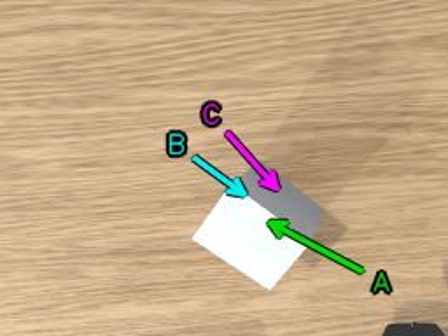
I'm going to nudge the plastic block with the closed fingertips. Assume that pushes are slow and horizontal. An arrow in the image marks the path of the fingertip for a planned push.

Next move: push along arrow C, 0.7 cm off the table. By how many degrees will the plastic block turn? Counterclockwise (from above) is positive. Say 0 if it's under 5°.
-26
